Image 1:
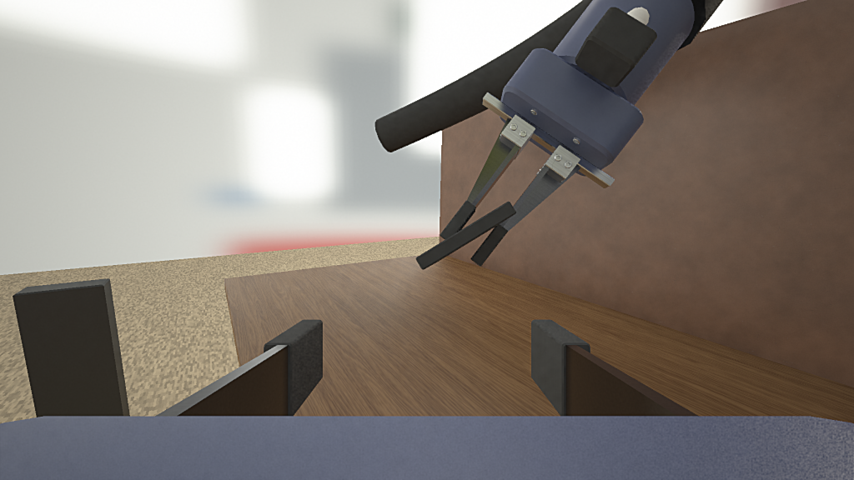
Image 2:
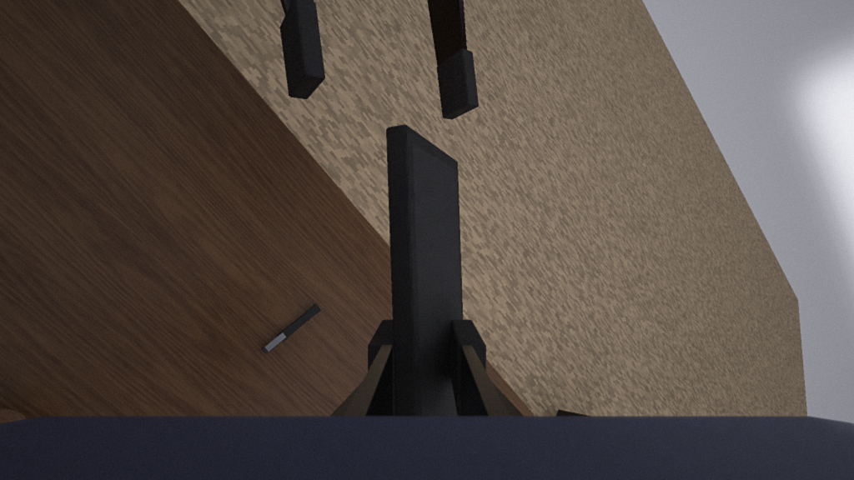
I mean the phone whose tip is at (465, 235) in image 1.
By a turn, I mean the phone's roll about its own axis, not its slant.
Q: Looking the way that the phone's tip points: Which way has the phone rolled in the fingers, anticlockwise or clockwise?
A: anticlockwise
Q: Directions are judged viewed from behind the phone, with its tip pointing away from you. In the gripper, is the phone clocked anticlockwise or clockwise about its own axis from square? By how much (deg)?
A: 21.1° anticlockwise
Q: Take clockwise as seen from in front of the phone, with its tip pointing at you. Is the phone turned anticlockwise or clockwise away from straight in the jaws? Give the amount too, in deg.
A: 21.1° clockwise
